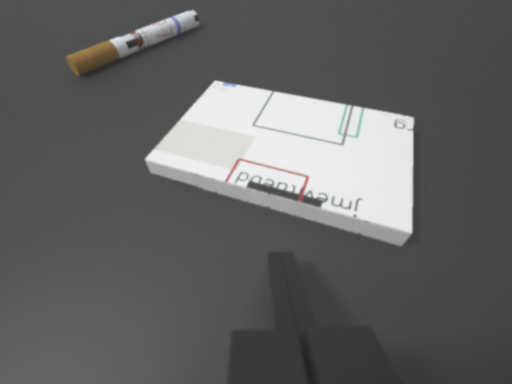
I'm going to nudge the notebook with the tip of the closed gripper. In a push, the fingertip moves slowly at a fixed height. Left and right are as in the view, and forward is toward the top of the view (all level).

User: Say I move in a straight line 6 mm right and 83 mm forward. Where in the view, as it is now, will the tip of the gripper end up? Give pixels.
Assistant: (282, 139)

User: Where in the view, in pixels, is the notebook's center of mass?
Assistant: (286, 144)

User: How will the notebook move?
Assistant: It slides along with almost no turn.
